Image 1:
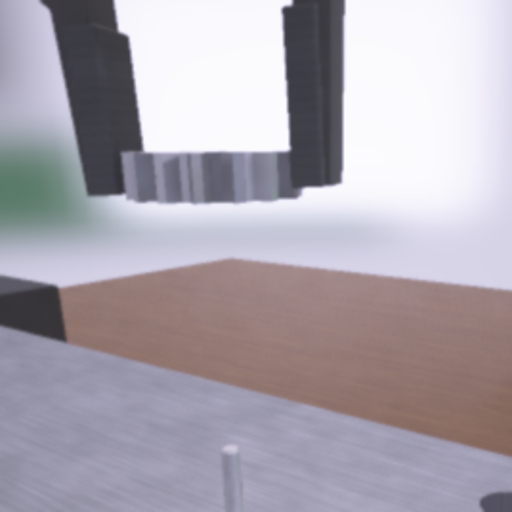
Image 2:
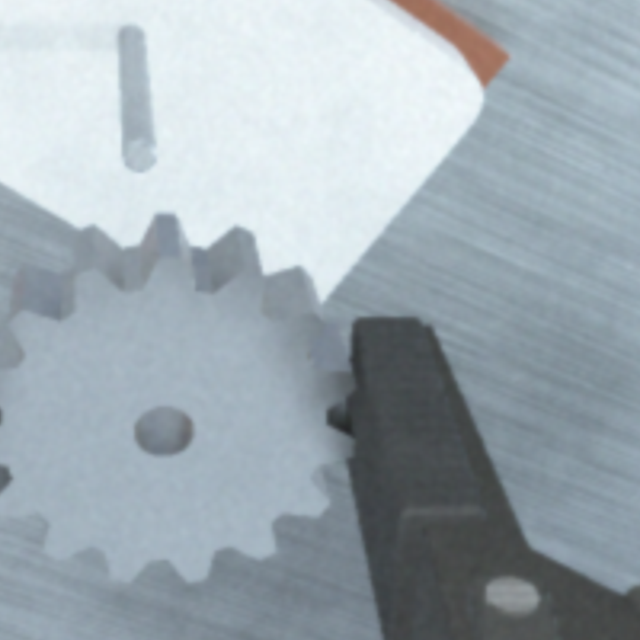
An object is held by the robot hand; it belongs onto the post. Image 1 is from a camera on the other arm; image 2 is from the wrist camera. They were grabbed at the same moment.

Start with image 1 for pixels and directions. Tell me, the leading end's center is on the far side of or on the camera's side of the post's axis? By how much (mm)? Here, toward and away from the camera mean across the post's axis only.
Far side, 0.5 mm
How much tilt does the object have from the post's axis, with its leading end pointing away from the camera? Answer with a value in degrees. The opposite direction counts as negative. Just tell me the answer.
0
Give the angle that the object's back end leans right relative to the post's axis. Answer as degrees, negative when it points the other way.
0
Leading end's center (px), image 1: [215, 197]
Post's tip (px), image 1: [230, 447]
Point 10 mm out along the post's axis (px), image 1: [228, 417]
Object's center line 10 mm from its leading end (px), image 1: [213, 156]
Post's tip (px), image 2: [140, 157]
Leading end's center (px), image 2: [160, 380]
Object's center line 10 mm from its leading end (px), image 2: [163, 425]
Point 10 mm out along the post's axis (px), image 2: [141, 182]
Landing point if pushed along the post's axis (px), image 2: [142, 154]
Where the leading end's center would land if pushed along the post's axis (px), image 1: [232, 447]
